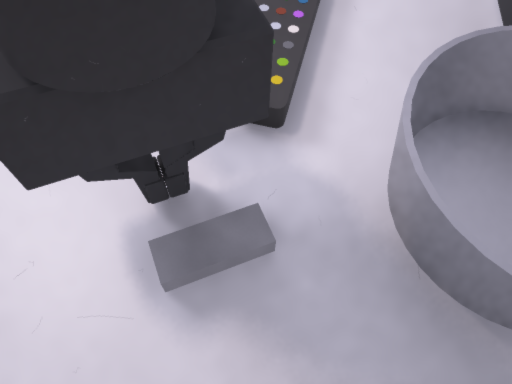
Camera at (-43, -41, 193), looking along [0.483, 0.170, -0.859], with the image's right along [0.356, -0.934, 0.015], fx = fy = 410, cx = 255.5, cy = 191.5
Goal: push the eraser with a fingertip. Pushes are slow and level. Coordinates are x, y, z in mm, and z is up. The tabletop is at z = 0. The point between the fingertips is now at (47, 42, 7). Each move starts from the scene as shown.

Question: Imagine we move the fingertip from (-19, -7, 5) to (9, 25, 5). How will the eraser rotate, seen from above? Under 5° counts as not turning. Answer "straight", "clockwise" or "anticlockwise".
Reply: clockwise

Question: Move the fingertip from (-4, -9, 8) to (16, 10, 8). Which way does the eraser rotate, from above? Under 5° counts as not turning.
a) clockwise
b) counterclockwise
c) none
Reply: a

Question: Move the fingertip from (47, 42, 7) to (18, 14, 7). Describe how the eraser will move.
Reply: It slides, and turns counterclockwise by about 25° (seen from above).

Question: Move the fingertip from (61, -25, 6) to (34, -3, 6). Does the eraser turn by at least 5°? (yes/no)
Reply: no

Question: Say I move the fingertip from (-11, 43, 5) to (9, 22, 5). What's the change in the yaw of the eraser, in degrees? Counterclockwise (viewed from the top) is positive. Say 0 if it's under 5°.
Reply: 0

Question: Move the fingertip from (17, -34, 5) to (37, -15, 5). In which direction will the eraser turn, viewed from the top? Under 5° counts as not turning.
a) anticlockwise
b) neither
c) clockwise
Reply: a

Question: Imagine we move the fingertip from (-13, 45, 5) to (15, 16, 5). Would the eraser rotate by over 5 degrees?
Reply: No

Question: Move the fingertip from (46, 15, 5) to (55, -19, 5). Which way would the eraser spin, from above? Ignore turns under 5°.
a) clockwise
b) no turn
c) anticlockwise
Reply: a

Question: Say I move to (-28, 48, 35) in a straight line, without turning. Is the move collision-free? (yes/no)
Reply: yes

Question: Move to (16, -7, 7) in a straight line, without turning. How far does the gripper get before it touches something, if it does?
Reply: About 24 mm

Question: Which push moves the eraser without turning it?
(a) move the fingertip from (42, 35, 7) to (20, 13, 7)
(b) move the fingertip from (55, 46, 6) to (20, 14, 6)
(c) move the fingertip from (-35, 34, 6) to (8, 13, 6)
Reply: (c)
